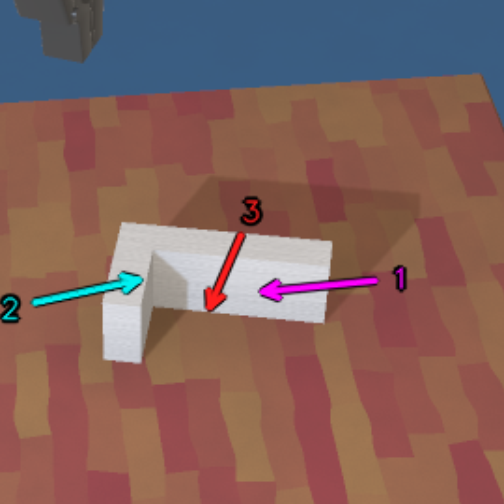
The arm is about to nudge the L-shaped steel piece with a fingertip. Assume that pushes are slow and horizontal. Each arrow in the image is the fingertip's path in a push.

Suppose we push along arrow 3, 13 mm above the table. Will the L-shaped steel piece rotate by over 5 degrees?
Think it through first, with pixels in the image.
The push goes from [241, 235] to [209, 307].
In the image, it goes mostly down.
The center of mass is at [196, 281]. Projected to the push's height, it's at [196, 287].
The push's line passes right of the center of mass.
Pushing down, right of the center of mass, turns it clockwise.
Answer: Yes.
